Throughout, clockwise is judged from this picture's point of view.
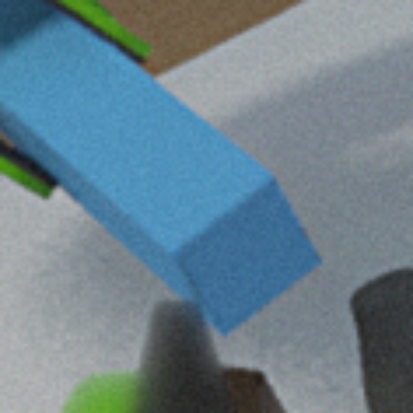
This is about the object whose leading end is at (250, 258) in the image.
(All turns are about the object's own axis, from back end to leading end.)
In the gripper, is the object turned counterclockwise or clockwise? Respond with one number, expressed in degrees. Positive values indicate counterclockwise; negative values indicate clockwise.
-22
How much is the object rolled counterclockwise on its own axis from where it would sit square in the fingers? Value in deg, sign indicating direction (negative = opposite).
-22
